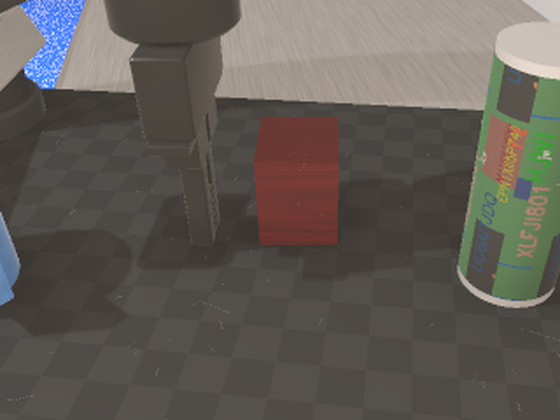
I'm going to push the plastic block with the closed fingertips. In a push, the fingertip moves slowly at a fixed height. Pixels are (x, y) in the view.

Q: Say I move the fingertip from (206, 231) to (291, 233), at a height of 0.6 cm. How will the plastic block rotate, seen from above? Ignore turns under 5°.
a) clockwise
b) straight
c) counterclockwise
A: c
